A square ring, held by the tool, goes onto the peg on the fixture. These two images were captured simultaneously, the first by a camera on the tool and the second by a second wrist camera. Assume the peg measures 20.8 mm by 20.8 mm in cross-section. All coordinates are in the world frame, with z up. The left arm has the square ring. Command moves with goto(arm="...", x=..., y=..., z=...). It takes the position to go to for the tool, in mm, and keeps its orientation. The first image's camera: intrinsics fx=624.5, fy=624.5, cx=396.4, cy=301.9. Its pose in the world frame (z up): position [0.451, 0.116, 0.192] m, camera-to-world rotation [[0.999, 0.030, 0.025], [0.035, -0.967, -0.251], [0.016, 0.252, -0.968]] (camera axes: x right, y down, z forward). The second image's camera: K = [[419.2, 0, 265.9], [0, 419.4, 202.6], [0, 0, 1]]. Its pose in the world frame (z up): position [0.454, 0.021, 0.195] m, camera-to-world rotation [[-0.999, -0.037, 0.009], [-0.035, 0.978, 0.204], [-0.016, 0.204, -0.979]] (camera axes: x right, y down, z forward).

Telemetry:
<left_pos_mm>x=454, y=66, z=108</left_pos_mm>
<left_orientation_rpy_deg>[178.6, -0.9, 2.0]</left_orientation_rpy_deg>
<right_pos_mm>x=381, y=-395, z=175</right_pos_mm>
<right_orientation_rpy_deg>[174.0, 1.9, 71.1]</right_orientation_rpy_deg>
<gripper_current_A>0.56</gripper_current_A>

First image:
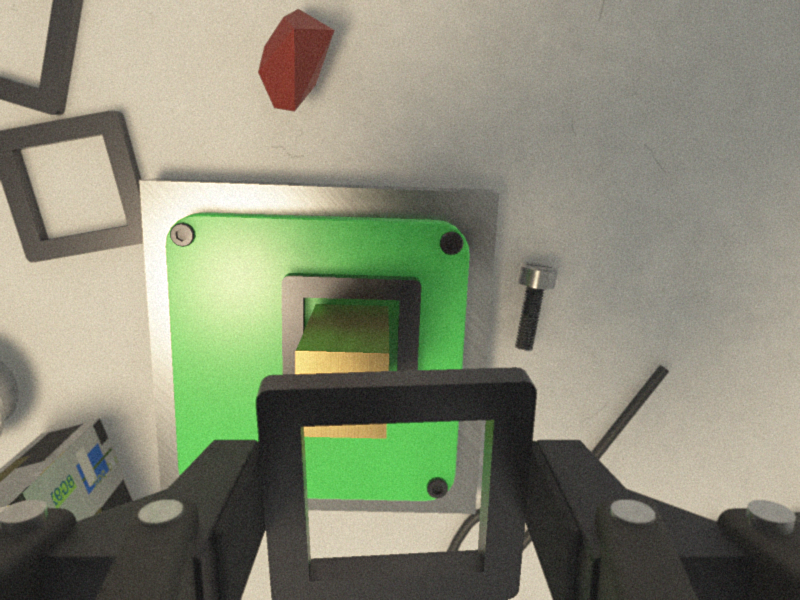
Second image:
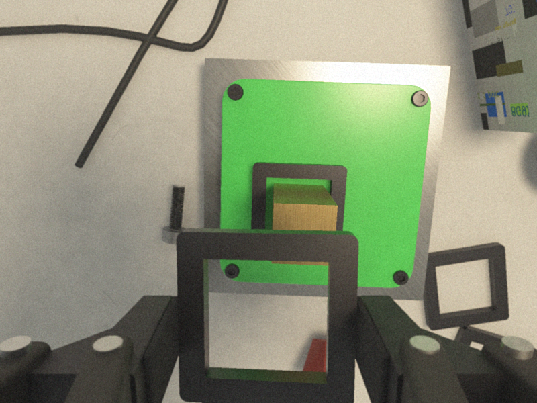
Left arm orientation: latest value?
[178.6, -0.9, 2.0]
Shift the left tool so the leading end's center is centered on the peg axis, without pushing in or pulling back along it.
goto(arm="left", x=443, y=60, z=108)
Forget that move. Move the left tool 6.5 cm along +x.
goto(arm="left", x=519, y=66, z=108)
